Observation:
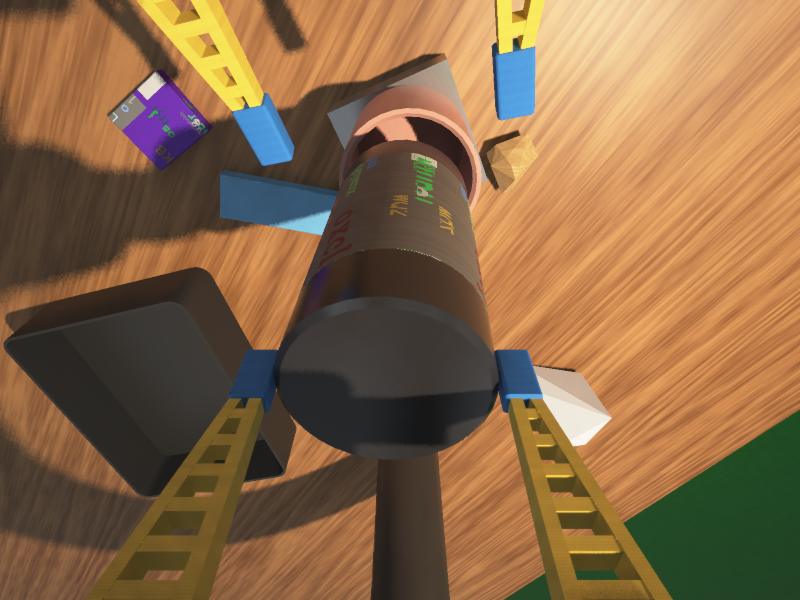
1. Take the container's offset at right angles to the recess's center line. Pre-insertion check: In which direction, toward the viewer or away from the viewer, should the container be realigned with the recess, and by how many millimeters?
Toward the viewer, 4 mm
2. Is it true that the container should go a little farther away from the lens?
No
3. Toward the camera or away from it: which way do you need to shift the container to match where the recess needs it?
Toward
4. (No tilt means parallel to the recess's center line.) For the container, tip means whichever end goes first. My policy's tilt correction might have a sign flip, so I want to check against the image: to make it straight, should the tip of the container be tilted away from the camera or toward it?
The tip should be tilted away from the camera.
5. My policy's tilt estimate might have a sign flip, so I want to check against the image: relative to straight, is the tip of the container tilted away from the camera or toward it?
The tip is tilted toward the camera.
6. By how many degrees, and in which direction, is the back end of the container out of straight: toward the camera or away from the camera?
2°, away from the camera
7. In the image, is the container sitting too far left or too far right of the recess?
Left
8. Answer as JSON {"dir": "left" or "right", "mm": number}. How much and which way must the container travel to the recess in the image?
{"dir": "right", "mm": 3}
